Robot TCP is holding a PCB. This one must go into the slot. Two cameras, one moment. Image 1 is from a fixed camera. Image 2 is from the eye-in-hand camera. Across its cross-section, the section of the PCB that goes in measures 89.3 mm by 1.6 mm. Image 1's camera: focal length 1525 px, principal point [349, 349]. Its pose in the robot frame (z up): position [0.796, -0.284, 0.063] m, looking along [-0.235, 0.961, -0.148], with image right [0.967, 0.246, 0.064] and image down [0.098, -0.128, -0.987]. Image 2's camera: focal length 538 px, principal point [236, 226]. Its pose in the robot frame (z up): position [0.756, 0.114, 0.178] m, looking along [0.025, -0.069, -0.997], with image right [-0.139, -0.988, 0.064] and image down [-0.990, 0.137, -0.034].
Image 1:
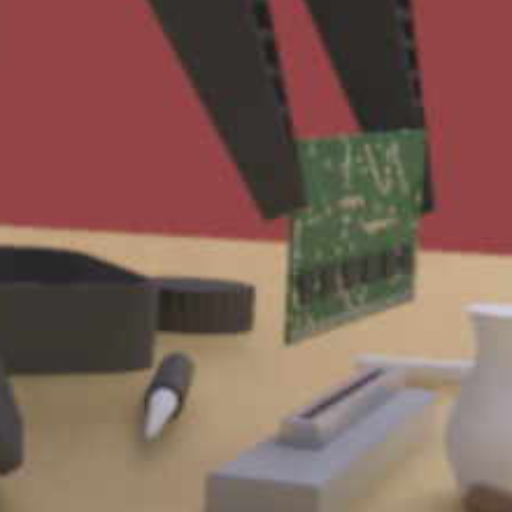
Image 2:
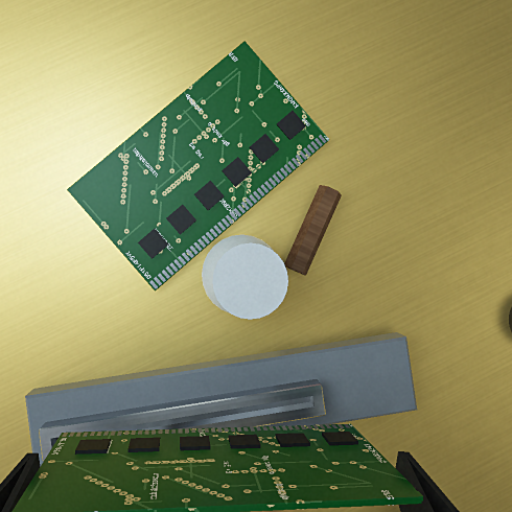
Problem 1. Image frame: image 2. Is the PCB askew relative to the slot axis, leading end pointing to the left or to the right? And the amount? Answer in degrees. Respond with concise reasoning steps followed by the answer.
Leading end at [210, 430]
50 mm back along its center line: [224, 507]
If it were straight, that would be at [214, 509]
The difference has a component of 10.2 px to the right
At about 4.62 px/mm, that's 10.2 / 4.62 = 2.2 mm
Its back end leans asin(2.2 / 50) = 3° that way, so its leading end points to the left
Answer: 3 degrees left
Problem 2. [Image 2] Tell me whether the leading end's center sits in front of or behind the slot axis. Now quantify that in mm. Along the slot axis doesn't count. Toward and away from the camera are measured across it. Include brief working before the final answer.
Image 2: leading end at [210, 430], slot at [184, 422]
Image 1: leading end at [355, 321], slot at [348, 391]
Let g be the gap along the axis, d the offset away from image 2's camera, and s the offset to the right in image 2
s ≈ 8.5 mm
In image 2 it looks 1.8 mm out along the axis: 0.31 g + 0.95 d - 0.07 s = 1.8
In image 1 it looks 19.2 mm out along the axis: 0.98 g + 0.07 d - 0.16 s = 19.2
Solving: g = 21.3 mm, d = -4.4 mm
Answer: 4.4 mm in front
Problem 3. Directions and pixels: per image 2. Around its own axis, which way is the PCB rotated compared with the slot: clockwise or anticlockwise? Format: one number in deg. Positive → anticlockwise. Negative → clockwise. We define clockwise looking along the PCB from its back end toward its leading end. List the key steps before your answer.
Across its leading end, its midline runs from [69, 434] to [344, 426]
Matched to the slot, that would run from [70, 455] to [342, 406]
So it's rolled about 8° clockwise
Answer: -8
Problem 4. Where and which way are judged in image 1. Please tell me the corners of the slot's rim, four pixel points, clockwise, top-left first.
[296, 418], [378, 367], [390, 369], [311, 419]
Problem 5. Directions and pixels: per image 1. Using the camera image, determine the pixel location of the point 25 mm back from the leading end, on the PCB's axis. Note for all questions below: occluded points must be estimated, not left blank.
[360, 230]
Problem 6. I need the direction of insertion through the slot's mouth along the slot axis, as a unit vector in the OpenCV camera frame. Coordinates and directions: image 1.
[-0.06, 0.99, 0.15]
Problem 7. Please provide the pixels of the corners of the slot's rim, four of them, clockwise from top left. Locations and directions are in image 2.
[51, 438], [312, 396], [313, 406], [52, 449]
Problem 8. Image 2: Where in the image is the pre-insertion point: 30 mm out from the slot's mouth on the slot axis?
[181, 456]
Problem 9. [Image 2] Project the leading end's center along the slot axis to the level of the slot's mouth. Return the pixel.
[209, 409]
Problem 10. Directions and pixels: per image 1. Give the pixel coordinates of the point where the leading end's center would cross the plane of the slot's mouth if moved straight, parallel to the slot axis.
[350, 397]
